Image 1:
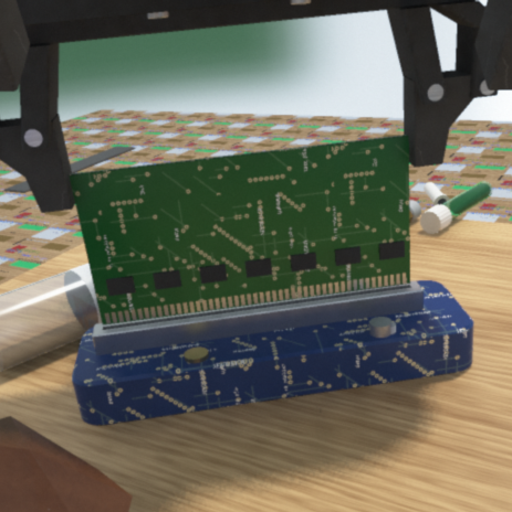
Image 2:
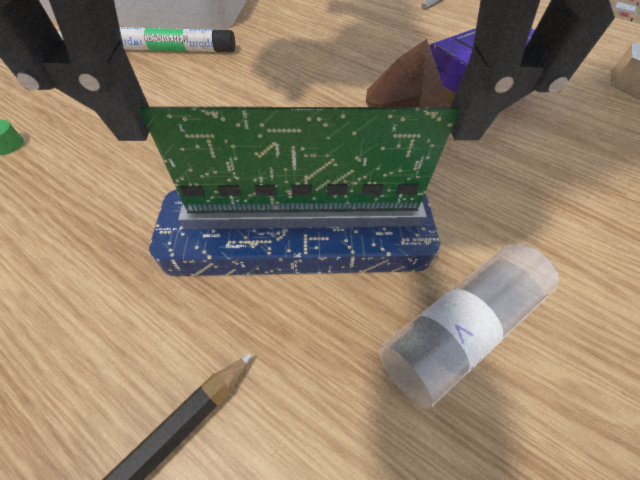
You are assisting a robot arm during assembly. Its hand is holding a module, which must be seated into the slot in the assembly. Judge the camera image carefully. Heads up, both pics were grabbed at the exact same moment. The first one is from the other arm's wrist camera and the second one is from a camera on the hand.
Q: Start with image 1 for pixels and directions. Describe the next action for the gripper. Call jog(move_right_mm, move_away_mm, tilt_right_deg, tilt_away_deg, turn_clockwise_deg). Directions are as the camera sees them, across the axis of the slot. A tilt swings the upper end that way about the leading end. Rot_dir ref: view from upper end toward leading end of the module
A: jog(0.0, 0.0, 0, 0, 0)
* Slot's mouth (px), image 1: (259,306)
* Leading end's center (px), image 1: (259,303)
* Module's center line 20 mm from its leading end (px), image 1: (252,244)
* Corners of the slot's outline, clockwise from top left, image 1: (109,325), (404,285), (406,288), (108,329)
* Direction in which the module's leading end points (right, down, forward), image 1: [0.08, 0.90, 0.43]
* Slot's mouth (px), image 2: (304,210)
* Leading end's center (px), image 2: (304,208)
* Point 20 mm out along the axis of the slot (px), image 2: (303,176)
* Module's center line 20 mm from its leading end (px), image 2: (303,173)
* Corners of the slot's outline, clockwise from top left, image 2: (192,209), (413,206), (414,210), (191,213)
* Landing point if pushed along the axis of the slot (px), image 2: (304,210)
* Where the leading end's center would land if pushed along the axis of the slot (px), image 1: (259,306)
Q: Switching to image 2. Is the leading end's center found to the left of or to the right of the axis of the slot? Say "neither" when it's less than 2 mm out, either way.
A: neither
